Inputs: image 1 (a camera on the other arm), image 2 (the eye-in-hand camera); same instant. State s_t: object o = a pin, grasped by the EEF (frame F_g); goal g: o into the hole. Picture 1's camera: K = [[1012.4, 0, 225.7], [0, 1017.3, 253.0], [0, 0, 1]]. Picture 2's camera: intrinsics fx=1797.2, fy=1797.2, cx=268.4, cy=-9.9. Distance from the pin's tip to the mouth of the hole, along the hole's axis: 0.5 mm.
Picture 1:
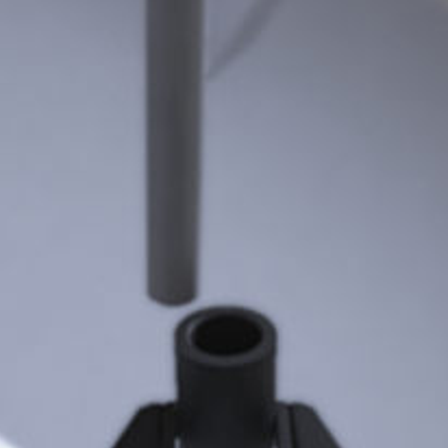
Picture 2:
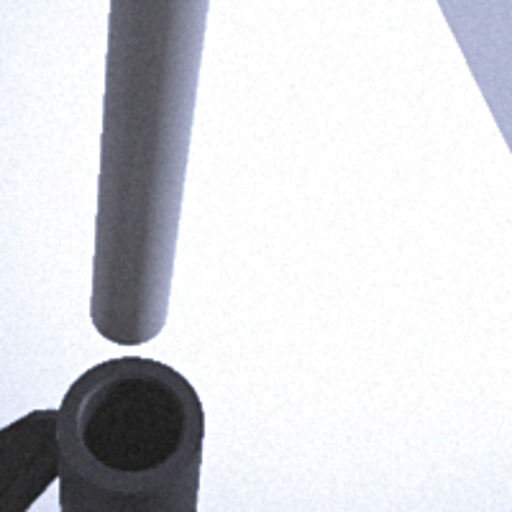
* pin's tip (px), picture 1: (173, 294)
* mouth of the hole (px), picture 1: (225, 333)
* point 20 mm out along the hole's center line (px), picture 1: (224, 178)
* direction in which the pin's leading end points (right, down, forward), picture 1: [-0.04, 0.86, 0.51]
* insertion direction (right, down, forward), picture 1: [0.01, 0.86, 0.51]
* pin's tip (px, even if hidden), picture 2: (128, 313)
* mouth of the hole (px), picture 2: (131, 422)
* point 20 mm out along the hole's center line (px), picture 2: (135, 298)
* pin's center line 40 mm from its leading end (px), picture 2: (156, 32)
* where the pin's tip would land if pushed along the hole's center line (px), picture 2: (128, 316)
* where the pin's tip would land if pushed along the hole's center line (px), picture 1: (173, 298)
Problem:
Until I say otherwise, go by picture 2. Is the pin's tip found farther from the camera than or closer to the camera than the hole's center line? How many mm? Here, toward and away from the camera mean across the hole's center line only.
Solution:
farther, 9.9 mm
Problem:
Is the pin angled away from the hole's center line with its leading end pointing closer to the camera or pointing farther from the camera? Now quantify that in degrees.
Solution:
farther, 1°
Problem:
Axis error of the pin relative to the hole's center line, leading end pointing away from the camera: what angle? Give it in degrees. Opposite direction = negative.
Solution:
1
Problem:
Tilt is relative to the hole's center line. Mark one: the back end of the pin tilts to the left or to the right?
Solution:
right
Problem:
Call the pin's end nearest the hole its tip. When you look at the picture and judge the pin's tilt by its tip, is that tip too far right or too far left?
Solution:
The tip is too far left.
